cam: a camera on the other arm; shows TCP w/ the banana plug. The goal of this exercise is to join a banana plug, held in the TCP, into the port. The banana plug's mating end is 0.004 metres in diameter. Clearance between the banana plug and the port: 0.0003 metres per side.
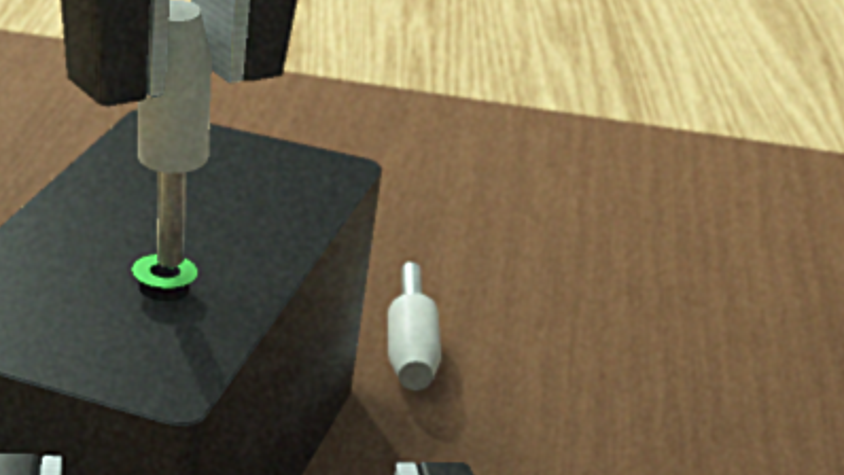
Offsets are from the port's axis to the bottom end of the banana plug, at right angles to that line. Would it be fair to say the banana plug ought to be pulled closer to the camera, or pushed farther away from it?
pushed
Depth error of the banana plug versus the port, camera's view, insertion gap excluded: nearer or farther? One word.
nearer
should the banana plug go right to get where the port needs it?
no
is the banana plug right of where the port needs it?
yes
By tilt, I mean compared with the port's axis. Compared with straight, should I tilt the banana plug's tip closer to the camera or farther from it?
Closer to the camera.
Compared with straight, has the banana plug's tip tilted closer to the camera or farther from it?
Farther from the camera.
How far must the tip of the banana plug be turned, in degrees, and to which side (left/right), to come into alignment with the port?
2 degrees, left
